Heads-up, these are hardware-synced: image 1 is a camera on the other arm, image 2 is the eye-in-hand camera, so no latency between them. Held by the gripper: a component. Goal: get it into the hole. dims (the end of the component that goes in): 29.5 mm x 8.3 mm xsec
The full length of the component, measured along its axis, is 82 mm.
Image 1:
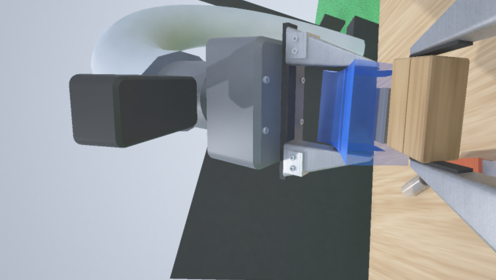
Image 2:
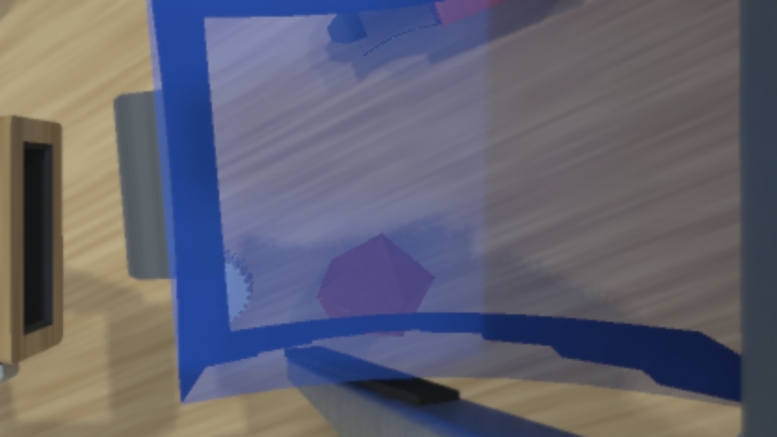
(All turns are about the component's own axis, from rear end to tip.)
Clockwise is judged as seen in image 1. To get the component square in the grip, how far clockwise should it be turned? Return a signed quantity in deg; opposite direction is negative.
-3
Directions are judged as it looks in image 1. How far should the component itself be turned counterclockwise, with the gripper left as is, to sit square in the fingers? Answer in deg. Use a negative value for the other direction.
3
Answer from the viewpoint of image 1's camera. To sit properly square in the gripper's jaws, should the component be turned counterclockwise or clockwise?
counterclockwise
